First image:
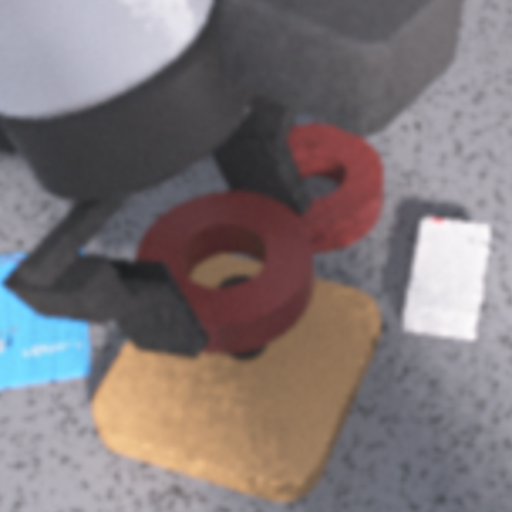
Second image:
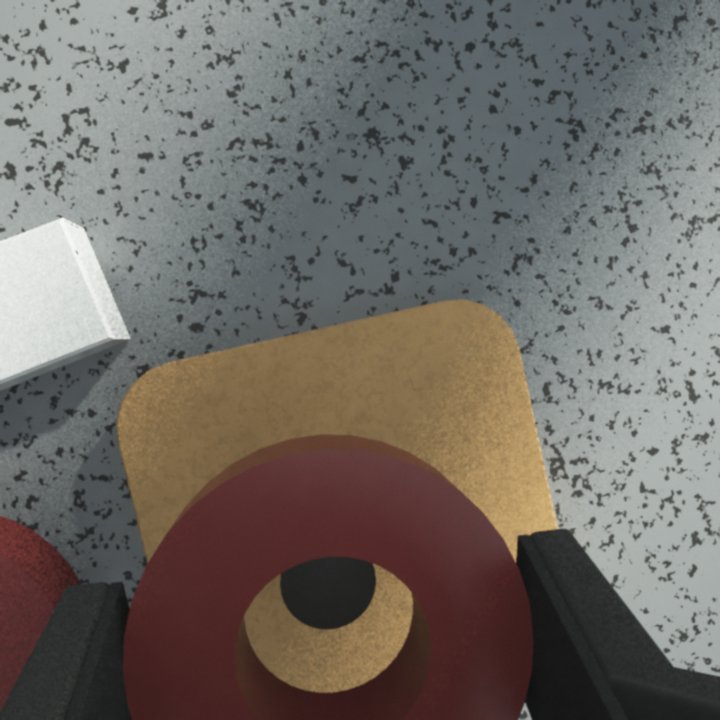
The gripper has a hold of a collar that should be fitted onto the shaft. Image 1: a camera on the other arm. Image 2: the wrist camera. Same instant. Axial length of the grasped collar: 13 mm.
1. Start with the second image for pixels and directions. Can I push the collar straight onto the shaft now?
Yes. It's lined up and straight, so guide it straight on.
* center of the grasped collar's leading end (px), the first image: (228, 285)
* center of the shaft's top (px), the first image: (238, 292)
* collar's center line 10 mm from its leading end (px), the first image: (225, 262)
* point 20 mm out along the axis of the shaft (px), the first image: (232, 246)
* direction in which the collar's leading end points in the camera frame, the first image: [0.02, 0.67, 0.74]
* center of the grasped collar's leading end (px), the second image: (329, 609)
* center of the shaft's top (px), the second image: (328, 582)
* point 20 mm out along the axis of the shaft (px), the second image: (335, 646)
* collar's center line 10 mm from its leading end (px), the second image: (332, 642)
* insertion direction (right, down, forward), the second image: [-0.09, -0.03, 1.00]
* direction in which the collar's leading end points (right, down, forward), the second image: [-0.09, -0.03, 1.00]
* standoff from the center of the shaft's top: 1.3 mm
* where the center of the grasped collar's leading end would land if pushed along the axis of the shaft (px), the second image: (329, 605)
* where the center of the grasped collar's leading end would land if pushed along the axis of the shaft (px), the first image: (229, 287)
